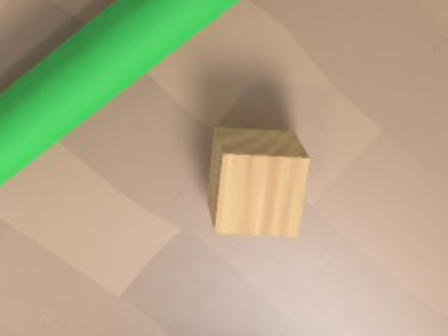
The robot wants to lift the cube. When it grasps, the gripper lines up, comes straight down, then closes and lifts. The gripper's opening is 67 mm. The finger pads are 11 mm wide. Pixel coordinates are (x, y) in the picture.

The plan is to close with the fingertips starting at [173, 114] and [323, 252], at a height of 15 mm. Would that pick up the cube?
Yes.
